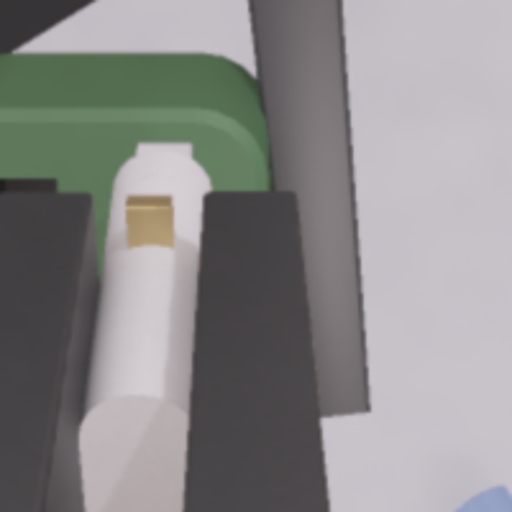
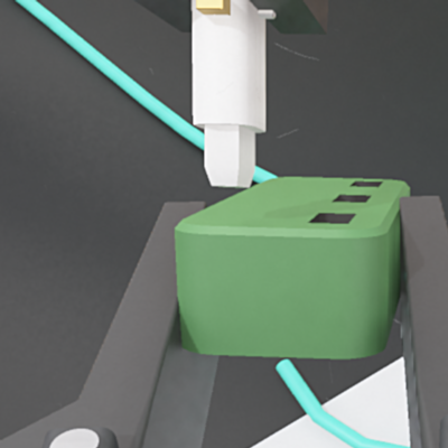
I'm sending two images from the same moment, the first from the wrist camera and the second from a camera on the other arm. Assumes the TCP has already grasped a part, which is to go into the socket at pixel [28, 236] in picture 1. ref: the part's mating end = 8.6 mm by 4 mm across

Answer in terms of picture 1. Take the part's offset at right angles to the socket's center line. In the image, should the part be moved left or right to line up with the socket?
Left
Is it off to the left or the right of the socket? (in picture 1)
right
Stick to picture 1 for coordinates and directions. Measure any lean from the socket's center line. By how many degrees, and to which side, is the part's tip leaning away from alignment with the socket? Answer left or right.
3 degrees, left
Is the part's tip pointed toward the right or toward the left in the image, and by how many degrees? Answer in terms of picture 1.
Toward the left, 3°
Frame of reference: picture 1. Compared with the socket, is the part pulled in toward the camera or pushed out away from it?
Pulled in
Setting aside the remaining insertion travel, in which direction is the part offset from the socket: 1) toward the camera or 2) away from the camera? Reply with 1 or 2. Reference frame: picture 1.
1
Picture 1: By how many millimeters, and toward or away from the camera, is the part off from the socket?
9.3 mm toward the camera.
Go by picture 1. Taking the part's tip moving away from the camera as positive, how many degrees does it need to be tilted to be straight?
7°
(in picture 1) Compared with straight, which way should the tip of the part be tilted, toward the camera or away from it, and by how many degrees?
Away from the camera, 7°
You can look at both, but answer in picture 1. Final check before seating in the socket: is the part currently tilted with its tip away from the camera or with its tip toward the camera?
It is tilted with its tip 7° toward the camera.
